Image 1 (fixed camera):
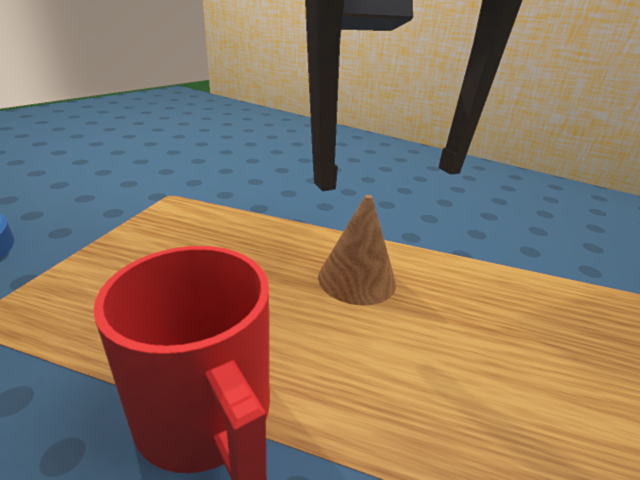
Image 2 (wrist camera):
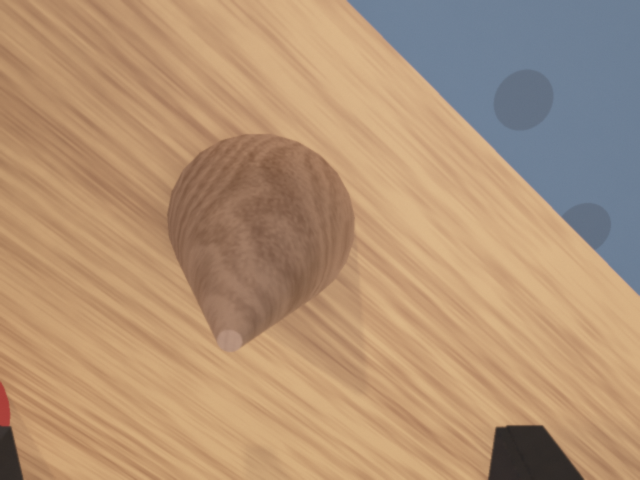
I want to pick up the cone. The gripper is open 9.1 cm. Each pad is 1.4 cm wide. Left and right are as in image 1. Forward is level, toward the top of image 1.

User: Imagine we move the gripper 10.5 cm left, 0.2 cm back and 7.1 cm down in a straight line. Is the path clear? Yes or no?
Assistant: No
